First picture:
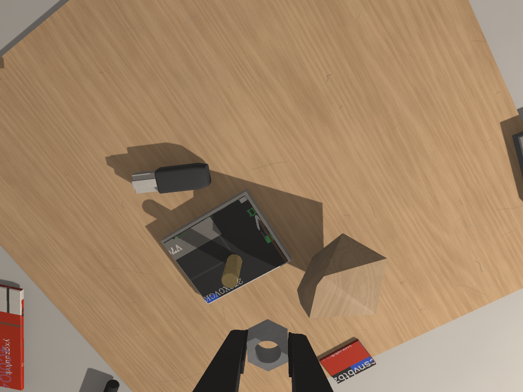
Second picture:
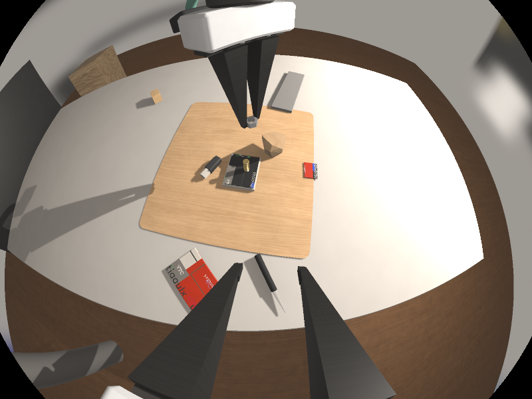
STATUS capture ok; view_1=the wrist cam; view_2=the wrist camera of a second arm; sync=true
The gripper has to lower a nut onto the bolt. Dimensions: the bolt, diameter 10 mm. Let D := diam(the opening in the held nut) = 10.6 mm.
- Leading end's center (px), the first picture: [268, 337]
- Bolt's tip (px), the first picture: [229, 280]
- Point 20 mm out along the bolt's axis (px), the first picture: [224, 300]
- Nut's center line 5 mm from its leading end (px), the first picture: [267, 346]
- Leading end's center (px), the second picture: [251, 124]
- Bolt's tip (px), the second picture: [245, 161]
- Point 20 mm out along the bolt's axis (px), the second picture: [245, 153]
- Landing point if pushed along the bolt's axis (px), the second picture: [252, 149]
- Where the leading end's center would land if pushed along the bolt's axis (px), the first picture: [271, 268]

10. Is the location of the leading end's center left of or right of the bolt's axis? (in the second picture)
Right

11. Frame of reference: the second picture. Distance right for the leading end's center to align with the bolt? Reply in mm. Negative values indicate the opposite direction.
-11.5

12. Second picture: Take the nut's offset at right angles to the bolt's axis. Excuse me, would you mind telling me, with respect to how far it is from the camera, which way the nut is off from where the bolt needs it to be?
Too far from the camera

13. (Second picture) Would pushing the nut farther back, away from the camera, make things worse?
Yes

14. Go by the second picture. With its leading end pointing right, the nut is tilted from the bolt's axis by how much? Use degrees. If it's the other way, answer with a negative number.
0.2
